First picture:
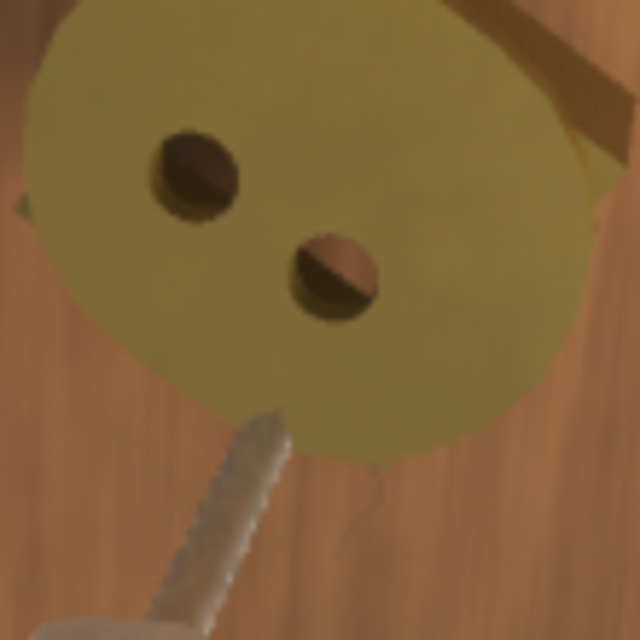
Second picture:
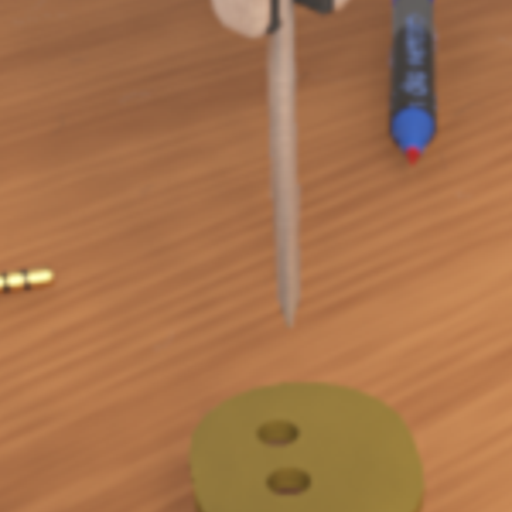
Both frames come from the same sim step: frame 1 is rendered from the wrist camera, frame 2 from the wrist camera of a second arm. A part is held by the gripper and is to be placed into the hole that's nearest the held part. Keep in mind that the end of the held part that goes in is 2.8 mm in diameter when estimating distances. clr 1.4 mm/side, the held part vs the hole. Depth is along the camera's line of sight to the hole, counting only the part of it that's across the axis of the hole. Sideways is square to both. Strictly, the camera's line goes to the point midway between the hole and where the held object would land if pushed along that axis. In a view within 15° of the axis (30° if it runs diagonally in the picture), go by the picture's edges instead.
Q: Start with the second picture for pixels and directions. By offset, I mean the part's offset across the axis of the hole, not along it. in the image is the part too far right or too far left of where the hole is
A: too far right
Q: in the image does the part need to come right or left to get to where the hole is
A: left
